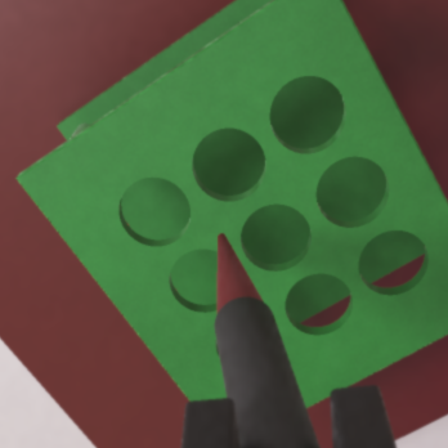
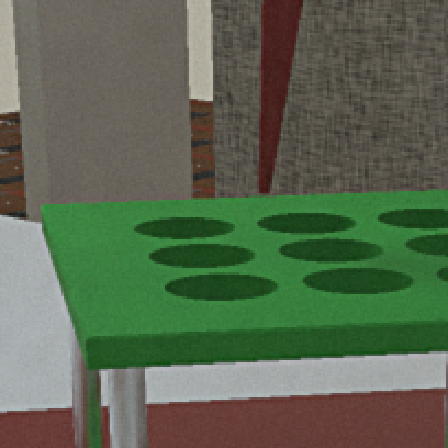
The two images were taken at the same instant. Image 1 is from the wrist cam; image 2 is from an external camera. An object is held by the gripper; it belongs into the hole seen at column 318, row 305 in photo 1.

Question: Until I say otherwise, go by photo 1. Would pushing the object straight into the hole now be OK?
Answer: No. Swing the object's rear end 6° left and 3° farther from the camera, pivoting on its tip. Move the object 20 mm right and 22 mm farther from the camera. Then guide it straight in.
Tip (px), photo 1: (221, 237)
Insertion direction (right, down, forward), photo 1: [0.00, -0.50, 0.86]
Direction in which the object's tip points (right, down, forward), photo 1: [-0.09, -0.45, 0.89]
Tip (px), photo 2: (264, 193)
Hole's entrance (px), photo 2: (358, 280)
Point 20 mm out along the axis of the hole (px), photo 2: (360, 132)
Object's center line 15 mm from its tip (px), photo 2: (274, 88)
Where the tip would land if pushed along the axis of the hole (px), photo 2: (264, 239)
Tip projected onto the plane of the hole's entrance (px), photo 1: (222, 226)
